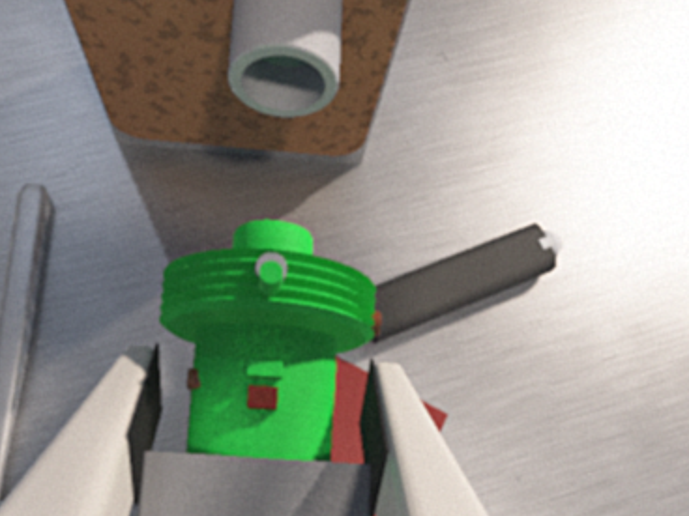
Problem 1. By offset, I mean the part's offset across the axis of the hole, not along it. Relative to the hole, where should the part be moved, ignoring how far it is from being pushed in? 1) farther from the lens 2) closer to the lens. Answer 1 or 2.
2
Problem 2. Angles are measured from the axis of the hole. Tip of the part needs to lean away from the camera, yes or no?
Yes
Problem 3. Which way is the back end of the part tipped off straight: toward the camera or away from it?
The back end is tipped away from the camera.
